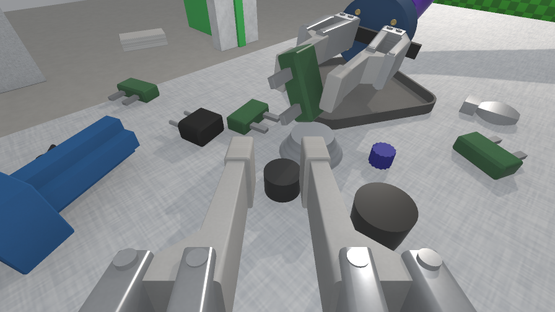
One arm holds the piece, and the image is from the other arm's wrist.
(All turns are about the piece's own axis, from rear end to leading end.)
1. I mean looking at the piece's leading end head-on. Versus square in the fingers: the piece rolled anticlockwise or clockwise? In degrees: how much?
anticlockwise, 28°
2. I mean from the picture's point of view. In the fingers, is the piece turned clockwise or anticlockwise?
anticlockwise
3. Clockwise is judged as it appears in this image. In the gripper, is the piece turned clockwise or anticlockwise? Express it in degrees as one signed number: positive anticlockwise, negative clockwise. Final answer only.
+28
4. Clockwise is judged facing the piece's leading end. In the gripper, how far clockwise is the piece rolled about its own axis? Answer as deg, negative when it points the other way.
-28
